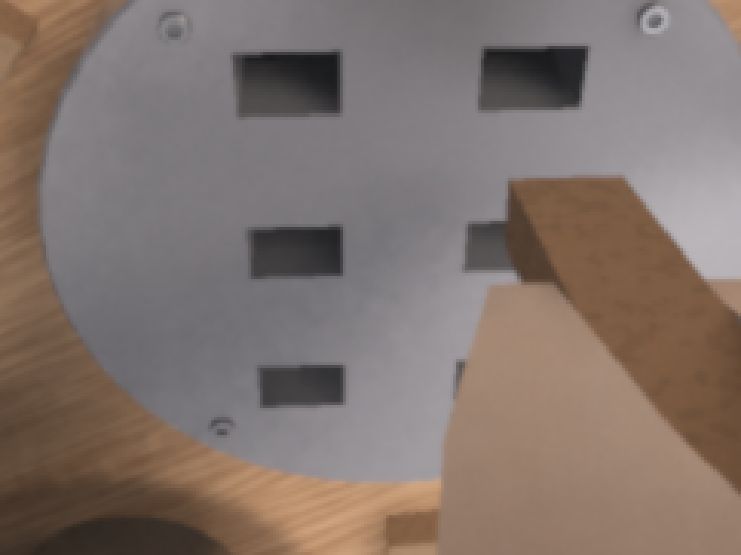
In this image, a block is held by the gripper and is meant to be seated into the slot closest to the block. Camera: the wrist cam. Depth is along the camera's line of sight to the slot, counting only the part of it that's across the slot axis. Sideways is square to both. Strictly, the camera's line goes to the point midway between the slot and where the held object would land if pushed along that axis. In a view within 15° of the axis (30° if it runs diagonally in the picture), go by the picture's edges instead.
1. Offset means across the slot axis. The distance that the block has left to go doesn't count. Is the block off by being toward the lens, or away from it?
Away from the lens, 7 mm.

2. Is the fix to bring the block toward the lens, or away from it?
Toward the lens, 7 mm.

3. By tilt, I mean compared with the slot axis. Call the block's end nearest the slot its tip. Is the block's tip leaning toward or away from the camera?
It's leaning away from the camera.

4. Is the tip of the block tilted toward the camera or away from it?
away

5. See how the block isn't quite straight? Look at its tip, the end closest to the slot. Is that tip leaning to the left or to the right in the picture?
Left

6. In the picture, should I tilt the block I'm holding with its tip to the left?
No

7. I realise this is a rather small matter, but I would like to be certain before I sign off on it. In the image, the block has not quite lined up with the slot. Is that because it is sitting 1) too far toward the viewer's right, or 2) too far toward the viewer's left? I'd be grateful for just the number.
2

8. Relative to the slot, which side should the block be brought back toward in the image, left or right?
Right

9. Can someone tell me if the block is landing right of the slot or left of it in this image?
It's landing left of it.
